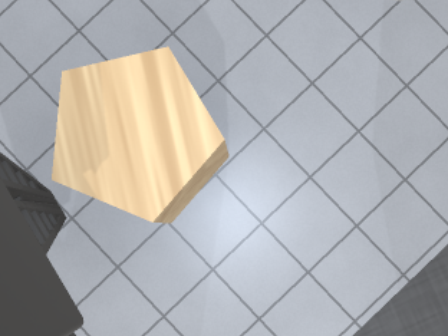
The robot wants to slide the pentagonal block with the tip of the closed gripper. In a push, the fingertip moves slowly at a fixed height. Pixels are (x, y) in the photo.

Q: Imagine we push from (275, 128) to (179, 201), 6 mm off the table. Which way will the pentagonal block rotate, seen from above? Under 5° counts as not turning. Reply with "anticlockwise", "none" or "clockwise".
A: clockwise
